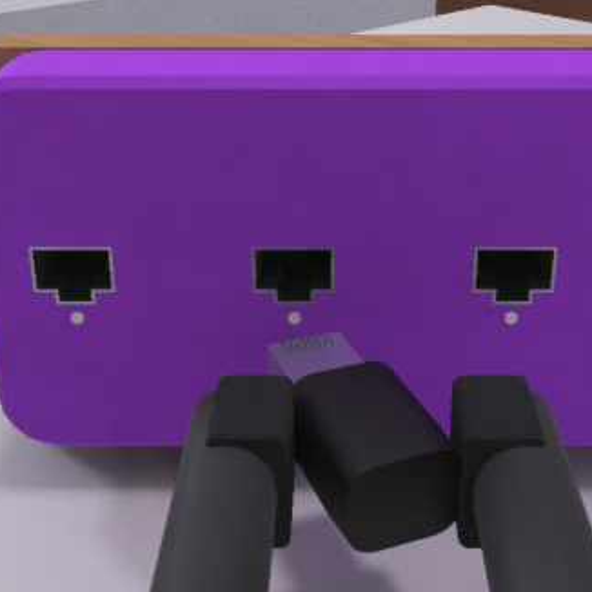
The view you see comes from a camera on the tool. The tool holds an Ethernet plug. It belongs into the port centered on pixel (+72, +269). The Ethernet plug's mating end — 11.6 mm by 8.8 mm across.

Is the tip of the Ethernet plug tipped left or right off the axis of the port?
Left
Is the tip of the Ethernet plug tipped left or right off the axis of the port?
Left
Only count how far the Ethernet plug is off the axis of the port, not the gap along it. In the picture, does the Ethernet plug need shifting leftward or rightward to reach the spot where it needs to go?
It needs shifting leftward.
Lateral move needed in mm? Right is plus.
-38 mm
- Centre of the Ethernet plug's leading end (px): [302, 355]
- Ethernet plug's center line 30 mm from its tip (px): [382, 467]
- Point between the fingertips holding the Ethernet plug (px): [371, 428]
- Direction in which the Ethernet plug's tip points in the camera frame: [-0.37, -0.39, 0.84]
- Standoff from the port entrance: 8 mm
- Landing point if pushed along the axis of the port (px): [304, 330]
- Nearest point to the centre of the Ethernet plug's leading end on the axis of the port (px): [59, 292]
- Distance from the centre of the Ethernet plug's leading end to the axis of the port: 38 mm
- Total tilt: 22°
